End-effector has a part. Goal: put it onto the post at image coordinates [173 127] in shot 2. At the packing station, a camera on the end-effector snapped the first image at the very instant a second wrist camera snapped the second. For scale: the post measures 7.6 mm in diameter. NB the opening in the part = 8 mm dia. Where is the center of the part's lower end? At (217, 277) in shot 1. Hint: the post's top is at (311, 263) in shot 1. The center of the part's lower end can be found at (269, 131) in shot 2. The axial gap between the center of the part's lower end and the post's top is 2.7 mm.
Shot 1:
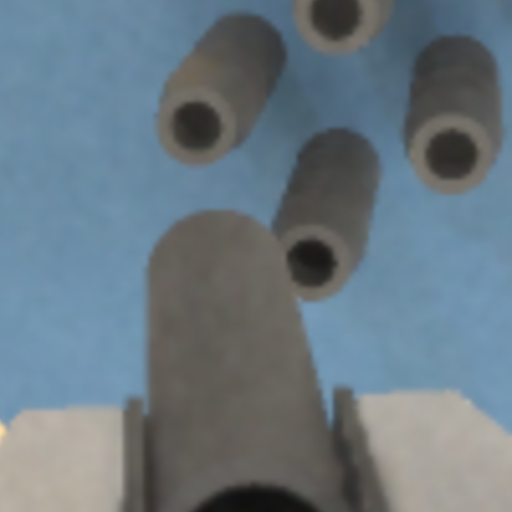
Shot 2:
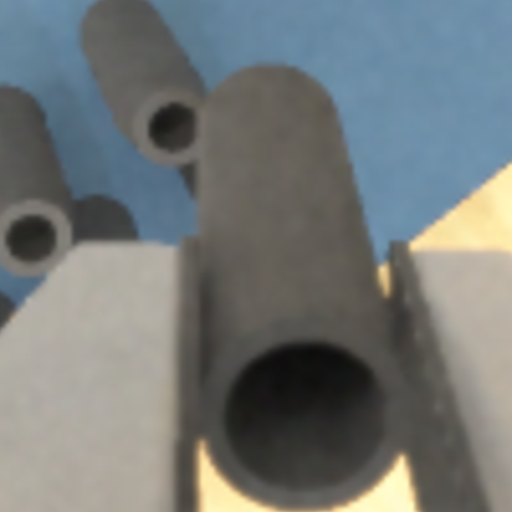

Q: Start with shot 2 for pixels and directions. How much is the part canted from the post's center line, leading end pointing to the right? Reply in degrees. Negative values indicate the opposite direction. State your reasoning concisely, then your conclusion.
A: Leading end at (269, 131)
30 mm back along its center line: (288, 279)
If it were straight, that would be at (372, 276)
The difference has a component of 83.2 px to the left
At about 16.89 px/mm, that's 83.2 / 16.89 = 4.9 mm
Its tail end leans asin(4.9 / 30) = 9° that way, so its leading end points to the right
Answer: 9

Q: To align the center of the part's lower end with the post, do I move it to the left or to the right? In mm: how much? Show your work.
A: Leading end at (269, 131), post at (173, 127)
Gap along the axis ≈ 2.7 mm
Pushed straight on, it lands at (261, 121)
Its miss has a component of 88.2 px to the right
Scale that way ≈ 13.43 px/mm
Offset = 88.2 / 13.43 = 6.6 mm
Answer: left, 6.6 mm
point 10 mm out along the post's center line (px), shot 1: (299, 304)
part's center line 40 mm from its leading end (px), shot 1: (245, 490)
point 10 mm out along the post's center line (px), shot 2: (196, 168)
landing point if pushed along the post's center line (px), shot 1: (222, 267)

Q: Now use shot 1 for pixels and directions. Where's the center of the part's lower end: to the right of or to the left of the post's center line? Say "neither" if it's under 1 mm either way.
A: left

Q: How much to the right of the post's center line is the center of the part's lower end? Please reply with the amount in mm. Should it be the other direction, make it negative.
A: -6.0
